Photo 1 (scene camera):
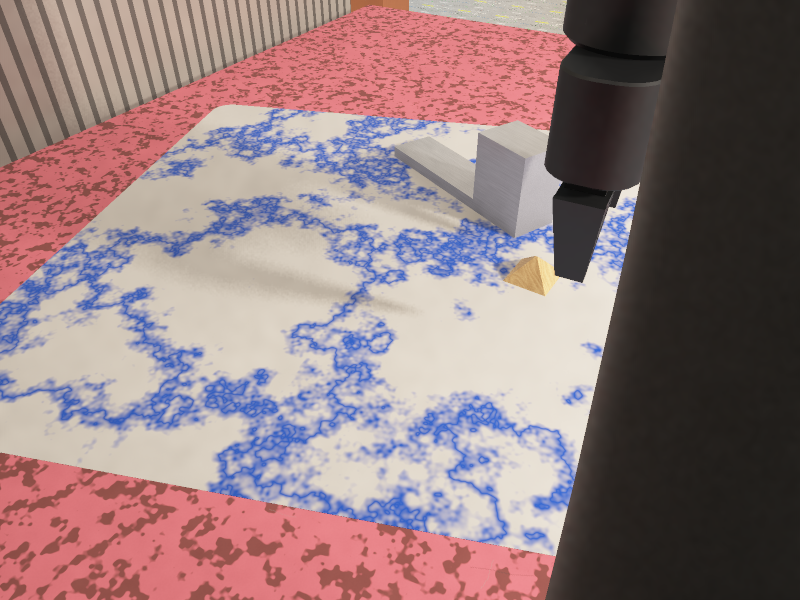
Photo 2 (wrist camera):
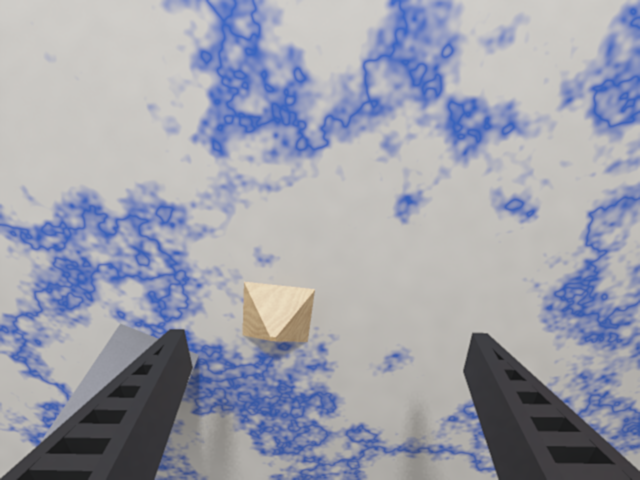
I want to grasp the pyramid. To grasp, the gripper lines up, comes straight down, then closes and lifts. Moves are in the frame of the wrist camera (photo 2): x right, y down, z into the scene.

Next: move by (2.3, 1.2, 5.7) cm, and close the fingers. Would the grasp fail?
Yes

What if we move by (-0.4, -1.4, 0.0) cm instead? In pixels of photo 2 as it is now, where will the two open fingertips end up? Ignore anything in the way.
(174, 300) and (452, 303)

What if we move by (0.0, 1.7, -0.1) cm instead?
(187, 409) and (468, 413)

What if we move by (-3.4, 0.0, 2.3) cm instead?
(114, 330) and (345, 333)

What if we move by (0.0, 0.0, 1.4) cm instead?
(202, 337) and (451, 340)

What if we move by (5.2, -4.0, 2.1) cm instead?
(360, 216) and (598, 217)

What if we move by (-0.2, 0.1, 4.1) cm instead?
(219, 323) and (424, 326)
